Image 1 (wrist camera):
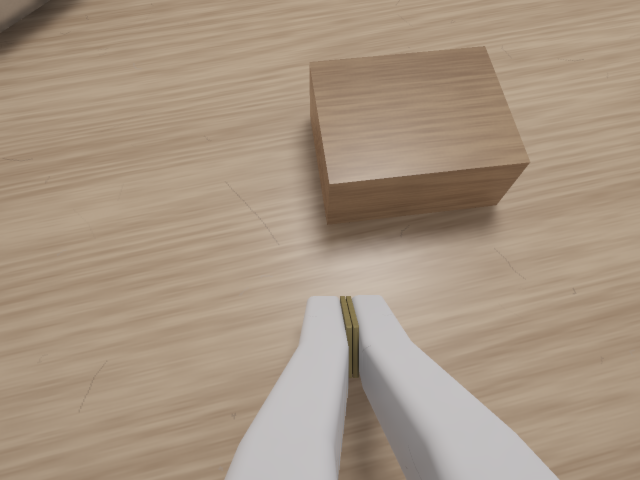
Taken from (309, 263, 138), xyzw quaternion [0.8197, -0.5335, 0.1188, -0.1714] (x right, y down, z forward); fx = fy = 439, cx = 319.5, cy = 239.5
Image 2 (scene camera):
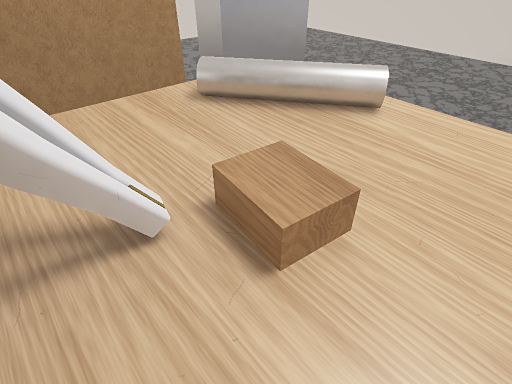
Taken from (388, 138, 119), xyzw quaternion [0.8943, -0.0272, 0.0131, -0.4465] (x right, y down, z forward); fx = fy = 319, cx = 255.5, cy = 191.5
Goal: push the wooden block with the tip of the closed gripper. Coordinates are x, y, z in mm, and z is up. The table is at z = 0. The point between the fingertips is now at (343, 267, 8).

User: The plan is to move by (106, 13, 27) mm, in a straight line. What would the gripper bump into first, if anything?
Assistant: The wooden block
